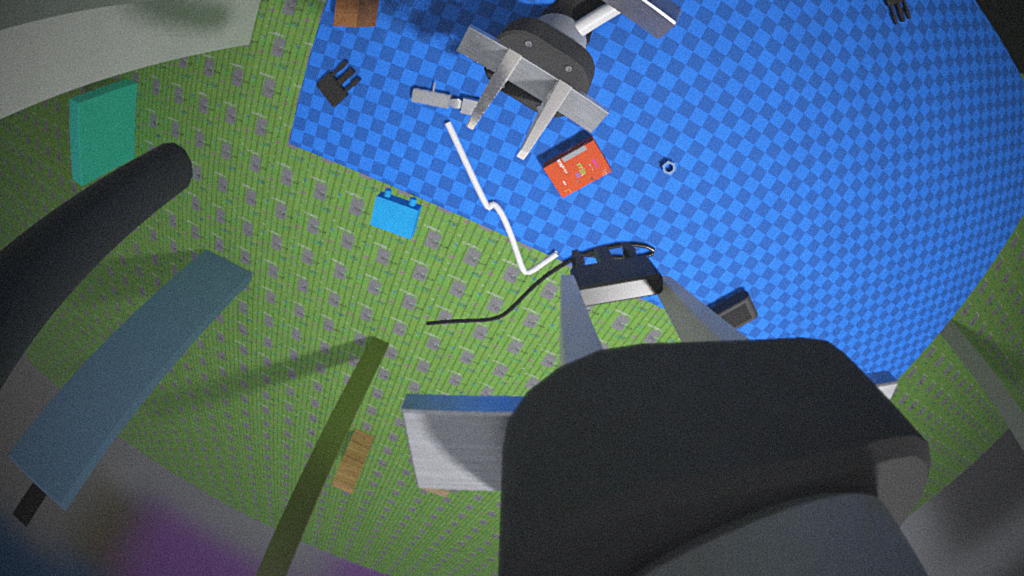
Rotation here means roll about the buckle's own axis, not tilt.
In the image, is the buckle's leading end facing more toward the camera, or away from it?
Away

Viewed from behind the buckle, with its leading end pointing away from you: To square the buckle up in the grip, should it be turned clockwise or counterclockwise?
Clockwise
